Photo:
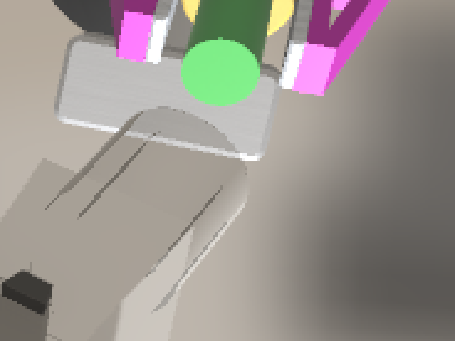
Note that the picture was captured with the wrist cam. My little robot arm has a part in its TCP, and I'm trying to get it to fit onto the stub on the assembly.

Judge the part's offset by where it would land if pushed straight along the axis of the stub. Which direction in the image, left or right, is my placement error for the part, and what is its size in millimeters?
Left, 1.9 mm
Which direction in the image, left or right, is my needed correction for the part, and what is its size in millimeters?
Right, 1.9 mm
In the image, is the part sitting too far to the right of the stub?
No
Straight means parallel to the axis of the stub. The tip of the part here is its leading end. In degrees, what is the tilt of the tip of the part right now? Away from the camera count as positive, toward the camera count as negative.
-9°
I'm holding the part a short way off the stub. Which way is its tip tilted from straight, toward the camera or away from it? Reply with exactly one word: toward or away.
toward
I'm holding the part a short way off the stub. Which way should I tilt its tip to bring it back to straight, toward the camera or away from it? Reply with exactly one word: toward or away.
away
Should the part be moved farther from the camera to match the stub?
No
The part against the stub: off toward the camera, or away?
away
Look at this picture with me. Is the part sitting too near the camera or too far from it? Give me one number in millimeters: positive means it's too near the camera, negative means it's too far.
-3.3 mm
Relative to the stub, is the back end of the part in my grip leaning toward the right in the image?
No
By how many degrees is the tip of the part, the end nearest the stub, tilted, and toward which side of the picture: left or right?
18° to the right
